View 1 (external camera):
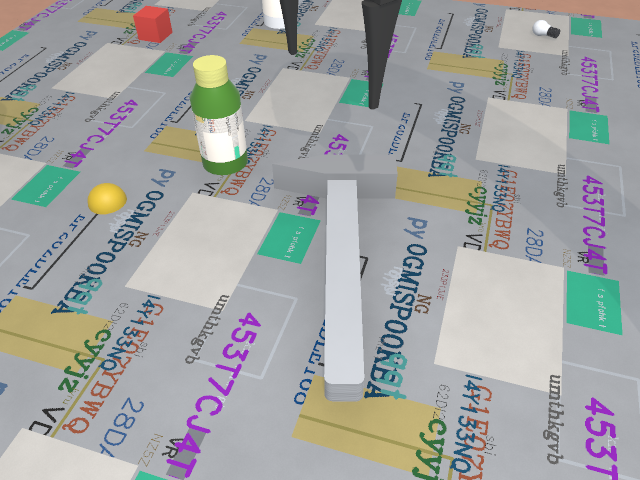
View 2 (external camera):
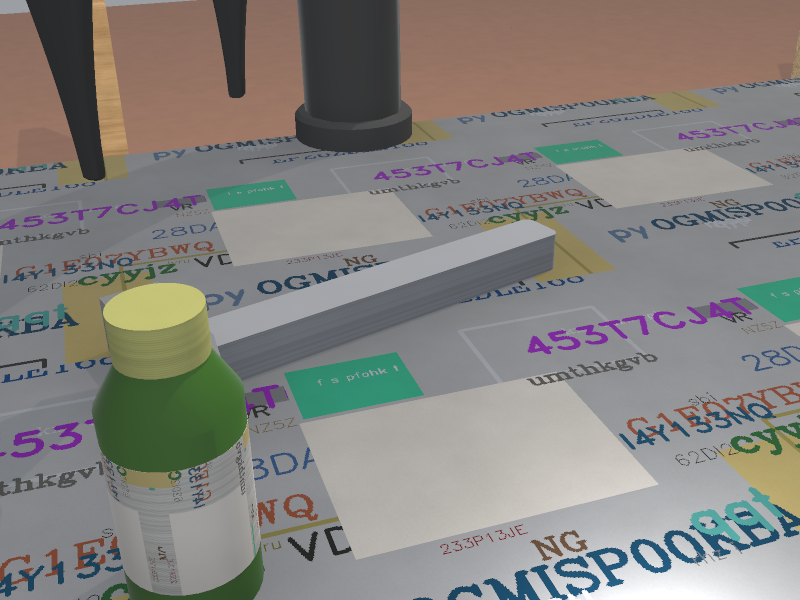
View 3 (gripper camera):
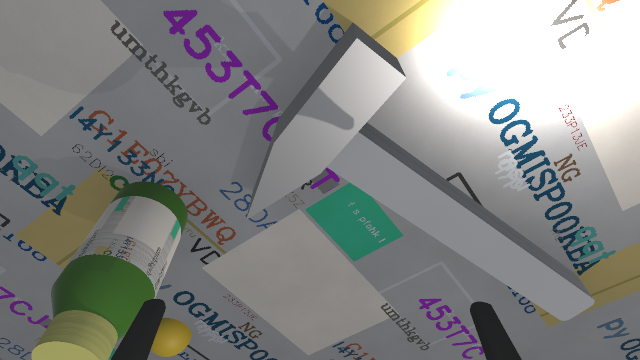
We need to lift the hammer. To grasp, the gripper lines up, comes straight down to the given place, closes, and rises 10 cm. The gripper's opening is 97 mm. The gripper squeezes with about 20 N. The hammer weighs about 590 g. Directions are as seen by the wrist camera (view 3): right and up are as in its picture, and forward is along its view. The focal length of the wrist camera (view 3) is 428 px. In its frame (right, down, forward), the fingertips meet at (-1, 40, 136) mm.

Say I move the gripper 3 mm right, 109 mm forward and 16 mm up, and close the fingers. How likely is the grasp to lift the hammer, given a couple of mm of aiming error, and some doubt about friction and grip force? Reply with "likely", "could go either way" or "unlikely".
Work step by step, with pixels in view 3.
Open fingertips: (239, 220) and (409, 222)
Their height above the table: 16 mm
Way in: a finger hits the hammer at (418, 224).
Answer: unlikely

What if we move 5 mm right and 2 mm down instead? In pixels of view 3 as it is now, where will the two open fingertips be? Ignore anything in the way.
(180, 311) and (486, 313)

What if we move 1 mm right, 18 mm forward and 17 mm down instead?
(184, 339) and (454, 341)
